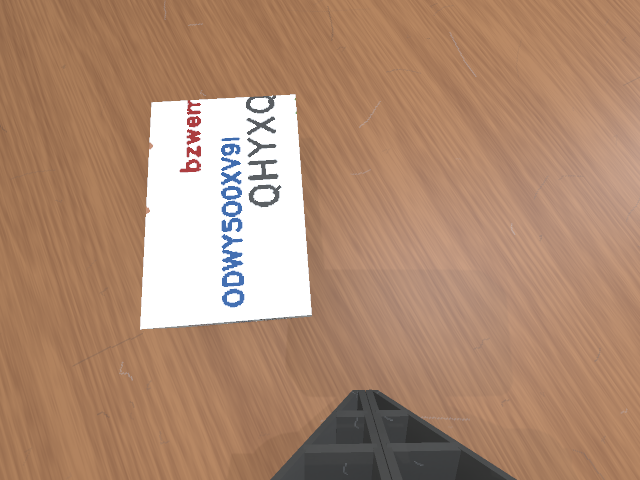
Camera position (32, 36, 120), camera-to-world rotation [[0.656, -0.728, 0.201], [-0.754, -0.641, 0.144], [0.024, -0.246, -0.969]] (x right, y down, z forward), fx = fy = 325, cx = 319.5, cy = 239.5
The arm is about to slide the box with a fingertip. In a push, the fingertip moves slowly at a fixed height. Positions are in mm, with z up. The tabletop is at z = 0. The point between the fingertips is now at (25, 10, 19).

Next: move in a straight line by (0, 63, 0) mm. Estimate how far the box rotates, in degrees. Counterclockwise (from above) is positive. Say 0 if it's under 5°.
-14
